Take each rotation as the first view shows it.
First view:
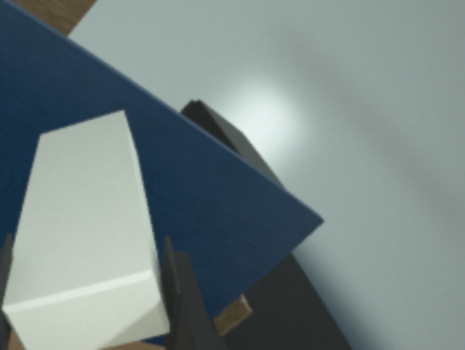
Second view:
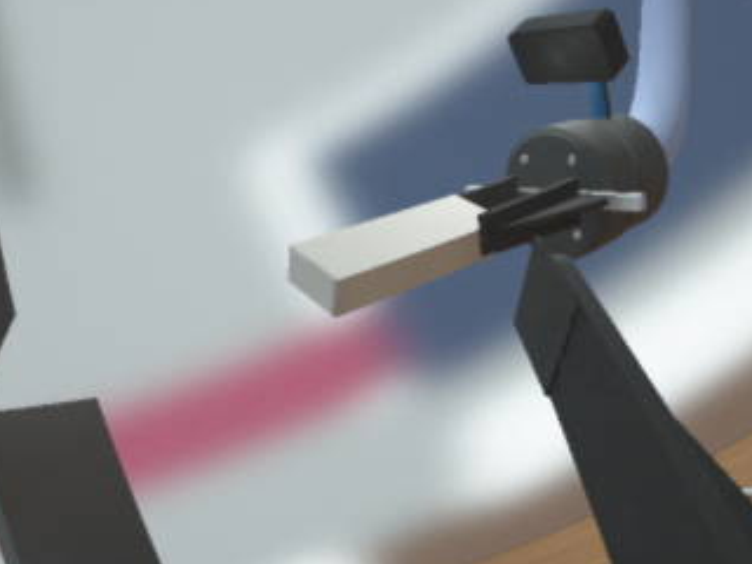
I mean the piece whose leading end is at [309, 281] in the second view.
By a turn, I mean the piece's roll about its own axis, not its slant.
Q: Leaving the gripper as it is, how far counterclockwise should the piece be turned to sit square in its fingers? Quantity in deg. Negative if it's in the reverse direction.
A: -19

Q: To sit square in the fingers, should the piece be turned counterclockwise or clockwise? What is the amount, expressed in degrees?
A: clockwise, 19 degrees
